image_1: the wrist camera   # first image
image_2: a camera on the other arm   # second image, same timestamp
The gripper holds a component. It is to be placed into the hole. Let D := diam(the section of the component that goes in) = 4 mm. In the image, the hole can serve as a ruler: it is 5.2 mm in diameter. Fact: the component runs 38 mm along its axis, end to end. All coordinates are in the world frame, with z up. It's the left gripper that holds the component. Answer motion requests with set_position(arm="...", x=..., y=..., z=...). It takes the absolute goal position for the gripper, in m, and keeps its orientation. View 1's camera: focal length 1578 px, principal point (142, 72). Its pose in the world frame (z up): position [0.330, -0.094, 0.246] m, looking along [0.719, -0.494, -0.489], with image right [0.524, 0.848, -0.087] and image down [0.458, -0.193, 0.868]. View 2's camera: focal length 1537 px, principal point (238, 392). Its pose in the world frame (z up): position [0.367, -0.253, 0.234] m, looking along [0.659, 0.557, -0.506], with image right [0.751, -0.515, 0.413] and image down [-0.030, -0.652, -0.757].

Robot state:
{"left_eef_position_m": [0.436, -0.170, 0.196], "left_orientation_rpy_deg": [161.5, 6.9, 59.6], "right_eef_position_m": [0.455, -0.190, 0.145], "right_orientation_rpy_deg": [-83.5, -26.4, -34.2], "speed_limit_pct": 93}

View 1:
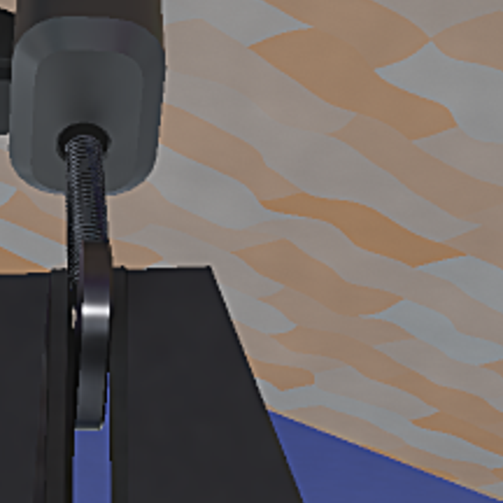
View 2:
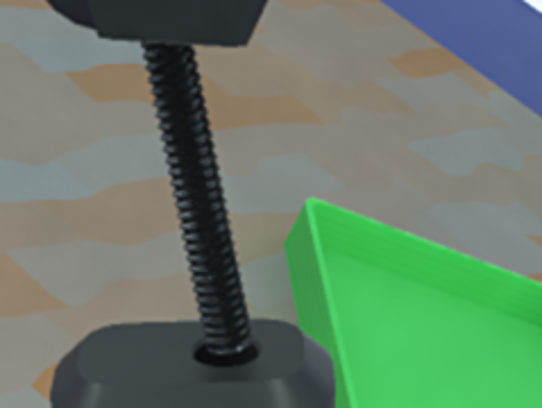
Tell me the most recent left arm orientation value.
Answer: [161.5, 6.9, 59.6]
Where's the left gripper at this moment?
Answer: [0.436, -0.170, 0.196]
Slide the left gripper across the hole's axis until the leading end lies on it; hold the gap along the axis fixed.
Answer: set_position(arm="left", x=0.436, y=-0.170, z=0.196)
